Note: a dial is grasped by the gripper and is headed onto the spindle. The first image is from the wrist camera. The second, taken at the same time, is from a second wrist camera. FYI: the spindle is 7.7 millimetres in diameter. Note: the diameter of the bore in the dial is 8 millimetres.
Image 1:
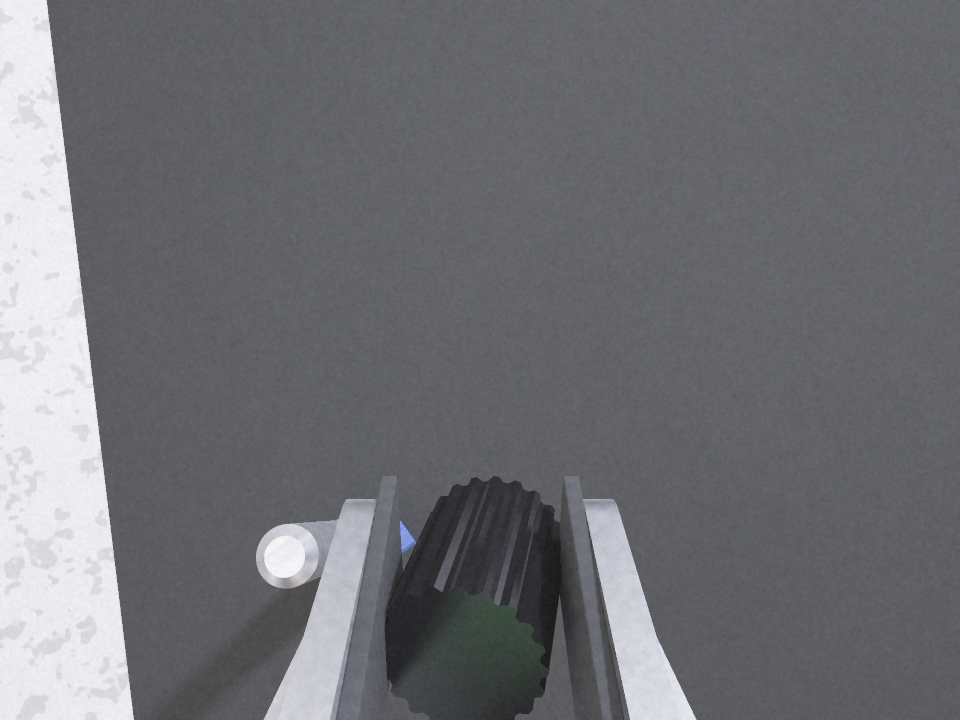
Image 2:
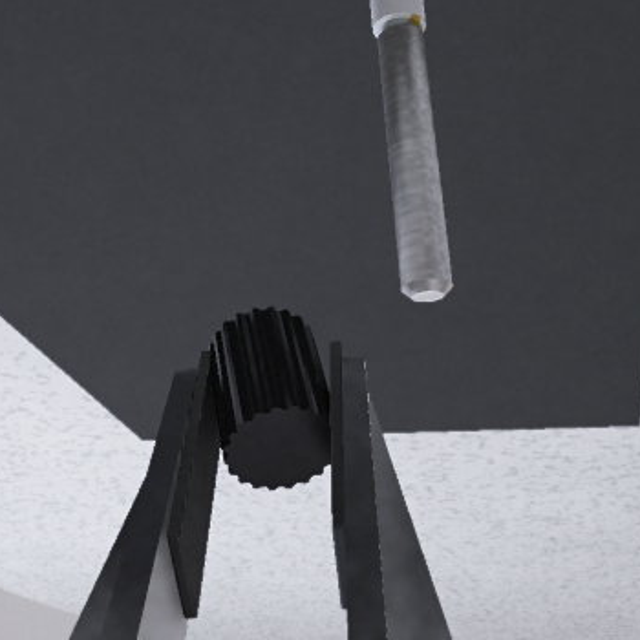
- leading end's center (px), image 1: [495, 538]
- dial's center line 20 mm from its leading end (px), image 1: [460, 660]
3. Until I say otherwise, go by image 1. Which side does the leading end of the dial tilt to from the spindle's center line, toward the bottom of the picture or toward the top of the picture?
up
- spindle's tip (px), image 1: [284, 556]
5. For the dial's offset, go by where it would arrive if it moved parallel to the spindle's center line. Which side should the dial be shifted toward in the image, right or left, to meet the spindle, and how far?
Left, 25.2 mm
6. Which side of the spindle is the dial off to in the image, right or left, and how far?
Right, 25.2 mm
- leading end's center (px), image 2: [261, 348]
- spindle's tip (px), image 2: [427, 296]
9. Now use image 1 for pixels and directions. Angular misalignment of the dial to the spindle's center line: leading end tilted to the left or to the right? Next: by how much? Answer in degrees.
right, 10°
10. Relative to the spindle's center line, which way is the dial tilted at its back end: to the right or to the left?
left
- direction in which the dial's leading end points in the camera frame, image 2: [-0.18, -0.55, 0.82]
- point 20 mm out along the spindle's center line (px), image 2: [442, 432]
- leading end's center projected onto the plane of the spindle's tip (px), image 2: [260, 314]
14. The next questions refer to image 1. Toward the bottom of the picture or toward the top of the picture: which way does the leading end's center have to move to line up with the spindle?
down
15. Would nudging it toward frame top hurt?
Yes
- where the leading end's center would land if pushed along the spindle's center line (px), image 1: [494, 537]
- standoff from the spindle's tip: 5.4 mm
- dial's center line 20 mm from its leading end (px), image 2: [282, 448]
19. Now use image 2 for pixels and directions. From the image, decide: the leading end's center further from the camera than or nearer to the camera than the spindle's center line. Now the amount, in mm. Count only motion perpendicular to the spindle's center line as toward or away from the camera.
further, 3.0 mm
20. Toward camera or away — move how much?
3.0 mm toward the camera.
